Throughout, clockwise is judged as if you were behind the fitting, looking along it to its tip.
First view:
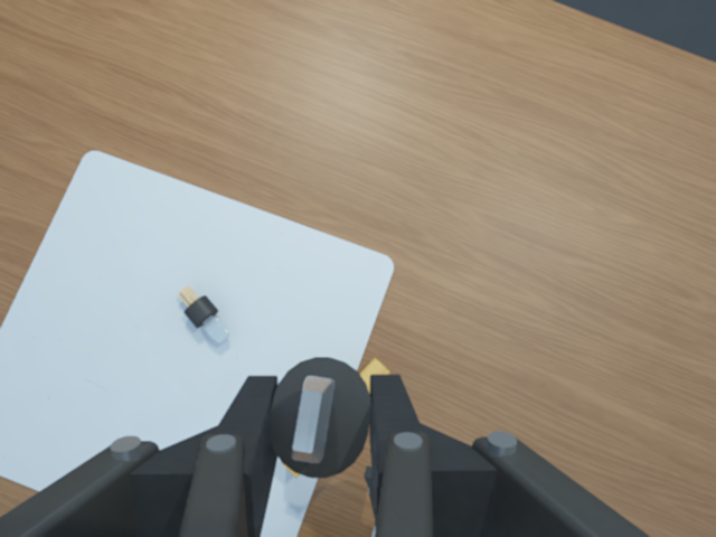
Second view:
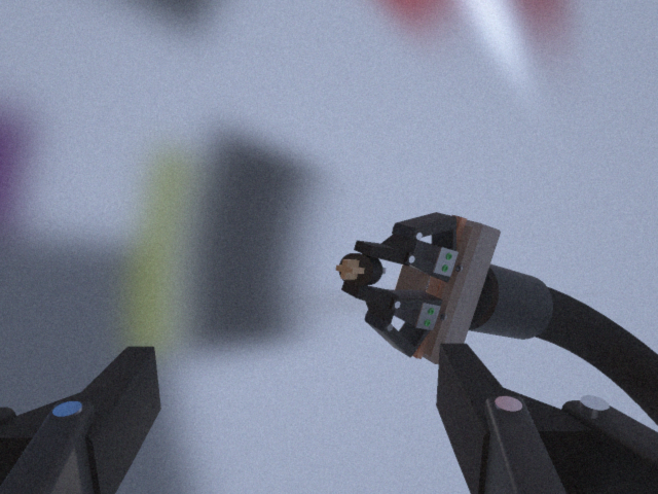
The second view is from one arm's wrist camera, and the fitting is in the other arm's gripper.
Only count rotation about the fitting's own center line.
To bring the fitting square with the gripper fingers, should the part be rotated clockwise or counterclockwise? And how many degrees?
Counterclockwise, 9°
